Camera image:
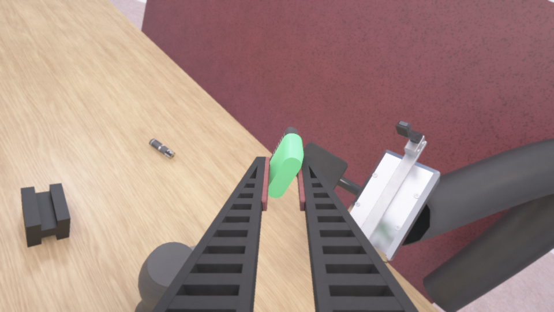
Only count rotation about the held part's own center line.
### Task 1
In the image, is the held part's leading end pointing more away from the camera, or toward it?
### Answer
away
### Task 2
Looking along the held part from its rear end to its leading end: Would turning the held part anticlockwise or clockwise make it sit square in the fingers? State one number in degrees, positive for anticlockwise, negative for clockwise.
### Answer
27
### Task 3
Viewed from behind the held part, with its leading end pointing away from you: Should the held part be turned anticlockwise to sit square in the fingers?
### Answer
yes
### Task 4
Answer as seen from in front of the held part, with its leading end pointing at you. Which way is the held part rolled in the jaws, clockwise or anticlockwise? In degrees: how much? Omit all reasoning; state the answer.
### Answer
anticlockwise, 27°
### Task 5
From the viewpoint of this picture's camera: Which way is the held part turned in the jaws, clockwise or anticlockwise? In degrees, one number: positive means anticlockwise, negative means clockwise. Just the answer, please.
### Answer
-27
